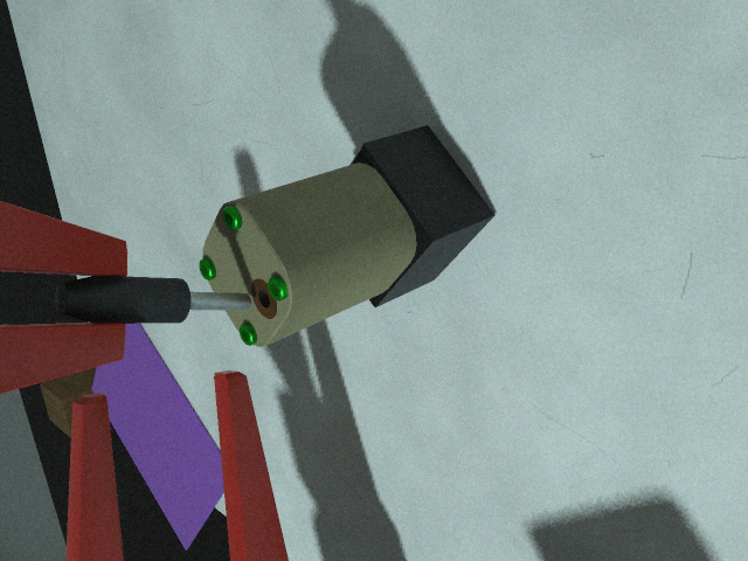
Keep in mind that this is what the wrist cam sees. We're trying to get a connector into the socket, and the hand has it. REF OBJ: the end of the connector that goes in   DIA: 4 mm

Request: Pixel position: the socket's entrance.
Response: [264, 298]
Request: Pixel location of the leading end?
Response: [247, 301]
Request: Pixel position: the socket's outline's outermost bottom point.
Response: [267, 307]
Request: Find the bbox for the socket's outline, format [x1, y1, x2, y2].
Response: [258, 289, 269, 307]
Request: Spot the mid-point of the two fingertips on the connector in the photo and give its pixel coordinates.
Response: [111, 299]
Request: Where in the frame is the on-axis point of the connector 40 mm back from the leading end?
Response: [79, 299]
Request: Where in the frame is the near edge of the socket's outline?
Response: [268, 297]
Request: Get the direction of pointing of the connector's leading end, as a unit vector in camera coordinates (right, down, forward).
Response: [0.71, 0.03, 0.70]
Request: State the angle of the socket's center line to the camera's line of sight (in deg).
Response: 60°
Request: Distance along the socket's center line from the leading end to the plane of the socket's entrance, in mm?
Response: 2 mm
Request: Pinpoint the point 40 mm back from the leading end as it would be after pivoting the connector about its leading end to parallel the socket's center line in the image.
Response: [84, 367]
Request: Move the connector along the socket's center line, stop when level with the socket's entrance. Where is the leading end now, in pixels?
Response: [255, 298]
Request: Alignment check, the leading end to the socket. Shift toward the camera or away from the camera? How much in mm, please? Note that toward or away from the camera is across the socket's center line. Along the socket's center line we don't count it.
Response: Toward, 4 mm
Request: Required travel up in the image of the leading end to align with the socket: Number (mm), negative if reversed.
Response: -1
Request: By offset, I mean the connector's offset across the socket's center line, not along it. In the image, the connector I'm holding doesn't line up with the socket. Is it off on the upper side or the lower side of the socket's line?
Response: upper
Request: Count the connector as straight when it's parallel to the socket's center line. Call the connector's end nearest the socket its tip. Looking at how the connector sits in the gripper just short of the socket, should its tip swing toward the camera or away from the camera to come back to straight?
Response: Its tip should swing 9° toward the camera.
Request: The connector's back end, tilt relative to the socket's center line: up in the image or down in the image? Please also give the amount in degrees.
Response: Up, 19°
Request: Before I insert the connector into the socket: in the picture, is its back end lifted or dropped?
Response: Lifted
